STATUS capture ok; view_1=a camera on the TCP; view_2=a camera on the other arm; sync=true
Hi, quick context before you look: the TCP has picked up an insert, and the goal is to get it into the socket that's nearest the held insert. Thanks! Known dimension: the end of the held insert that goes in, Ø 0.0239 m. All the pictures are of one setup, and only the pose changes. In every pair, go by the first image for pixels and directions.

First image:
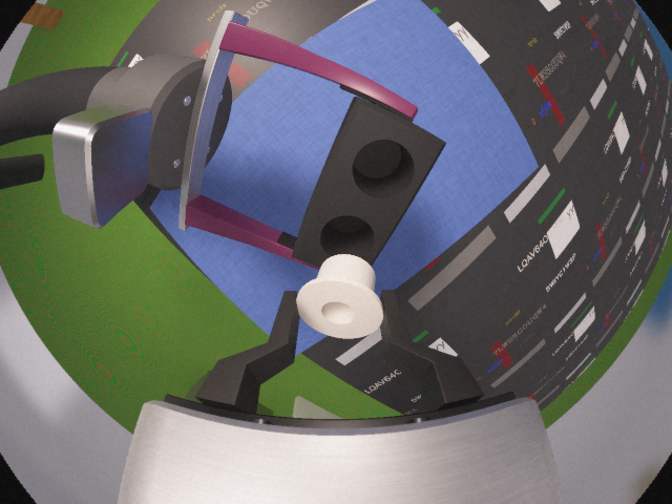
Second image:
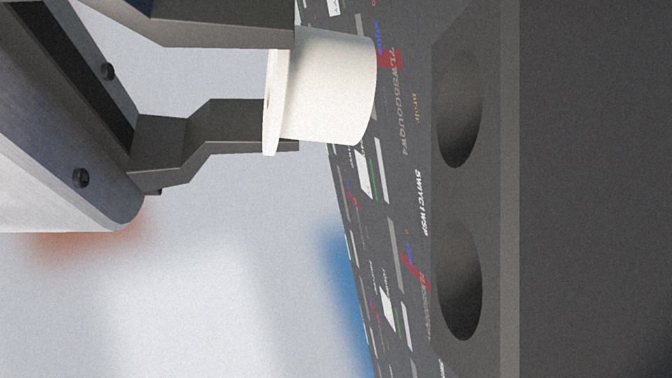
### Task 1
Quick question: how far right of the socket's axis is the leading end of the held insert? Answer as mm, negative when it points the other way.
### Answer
0
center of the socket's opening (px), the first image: (347, 239)
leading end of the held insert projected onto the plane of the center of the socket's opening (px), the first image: (347, 246)

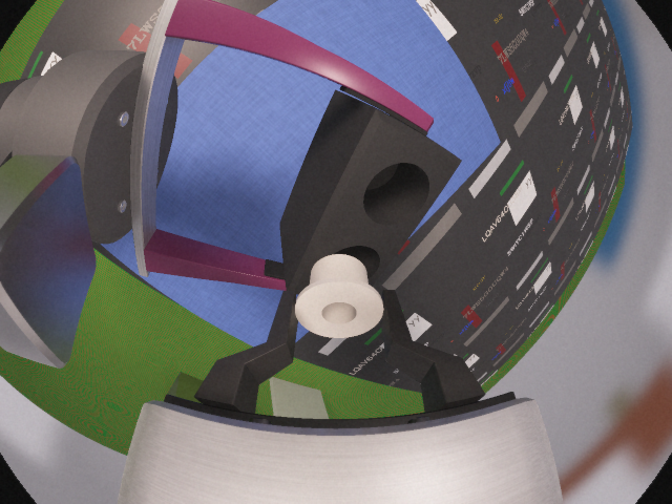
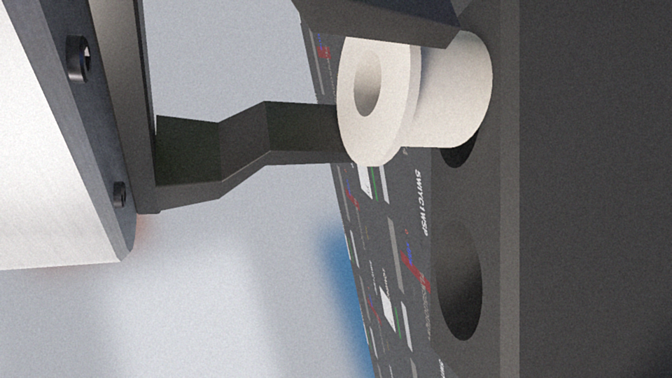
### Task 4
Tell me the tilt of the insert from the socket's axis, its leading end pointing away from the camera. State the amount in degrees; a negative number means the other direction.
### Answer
11
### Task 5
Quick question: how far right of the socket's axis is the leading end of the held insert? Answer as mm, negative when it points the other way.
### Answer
-6
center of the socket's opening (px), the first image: (351, 268)
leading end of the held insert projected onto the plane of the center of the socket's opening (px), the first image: (337, 271)

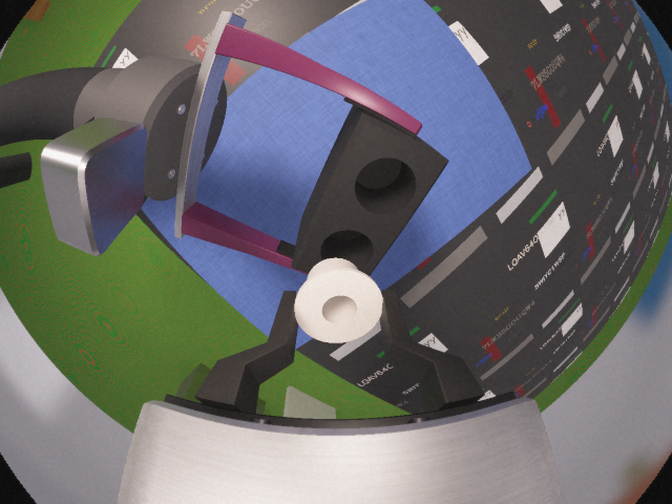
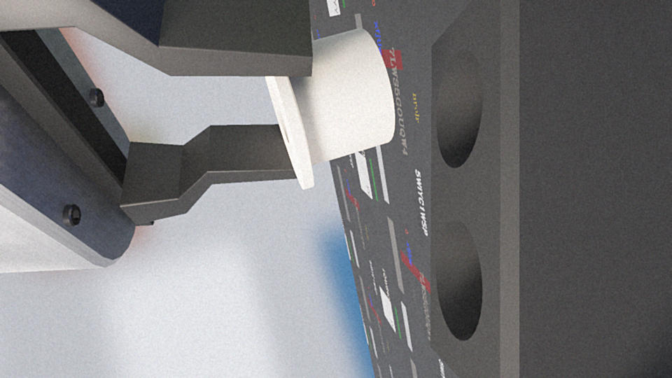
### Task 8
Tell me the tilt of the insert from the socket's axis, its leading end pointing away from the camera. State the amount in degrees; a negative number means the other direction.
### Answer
17
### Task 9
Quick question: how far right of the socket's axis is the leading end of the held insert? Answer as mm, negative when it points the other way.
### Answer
-6
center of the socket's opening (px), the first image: (347, 252)
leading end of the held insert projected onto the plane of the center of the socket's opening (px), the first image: (334, 253)

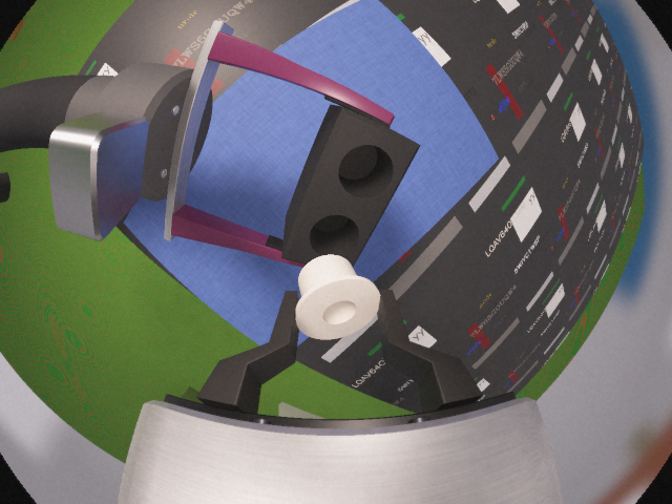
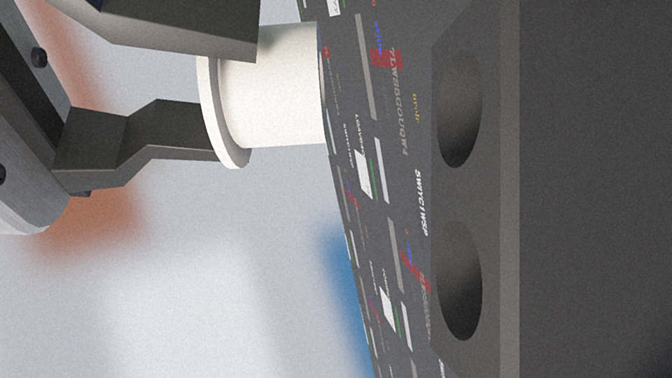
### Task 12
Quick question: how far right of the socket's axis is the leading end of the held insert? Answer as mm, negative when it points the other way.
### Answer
-7
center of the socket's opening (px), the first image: (334, 237)
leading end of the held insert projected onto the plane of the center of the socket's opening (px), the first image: (320, 238)

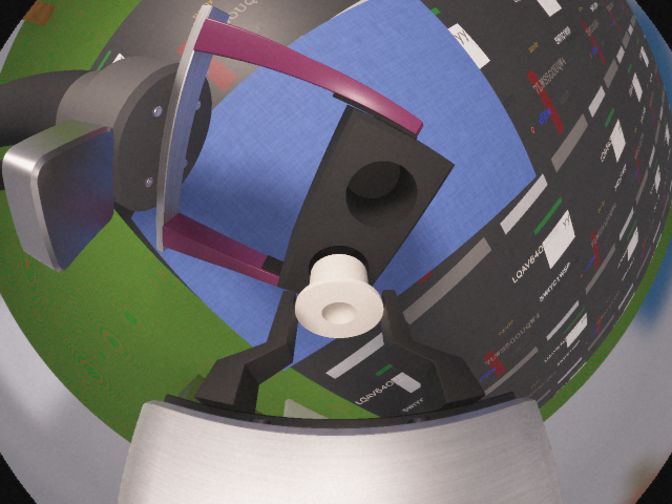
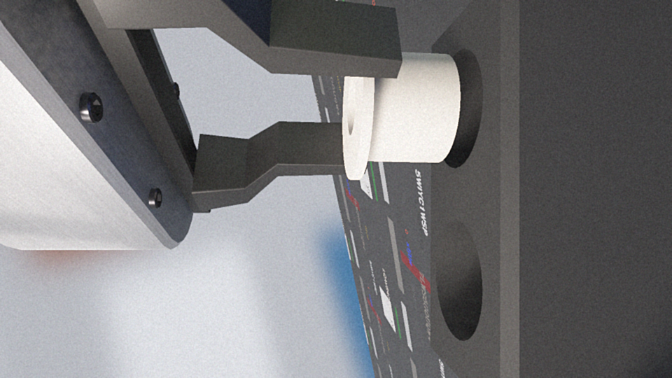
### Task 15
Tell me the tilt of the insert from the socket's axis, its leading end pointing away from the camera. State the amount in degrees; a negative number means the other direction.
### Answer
0
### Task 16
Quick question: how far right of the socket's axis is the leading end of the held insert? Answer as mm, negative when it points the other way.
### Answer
0
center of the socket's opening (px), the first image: (338, 270)
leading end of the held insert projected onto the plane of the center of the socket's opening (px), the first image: (338, 270)

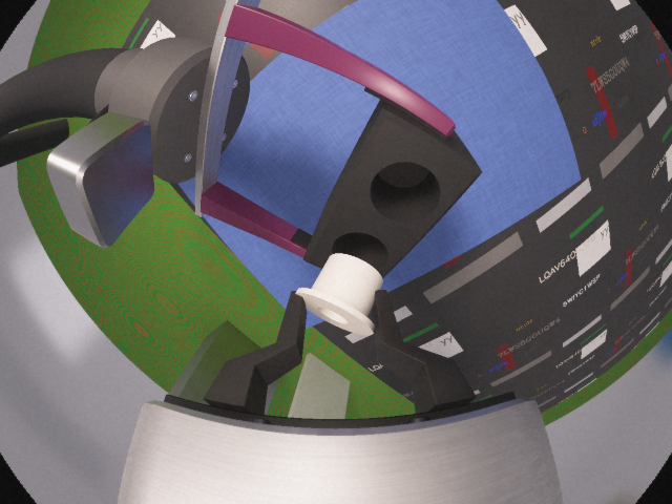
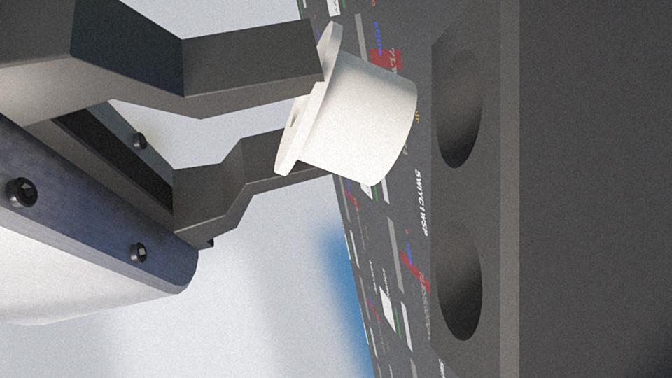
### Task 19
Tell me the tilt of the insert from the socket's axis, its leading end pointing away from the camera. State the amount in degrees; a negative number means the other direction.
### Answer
-15
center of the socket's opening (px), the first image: (359, 254)
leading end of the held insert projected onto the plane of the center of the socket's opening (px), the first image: (360, 243)
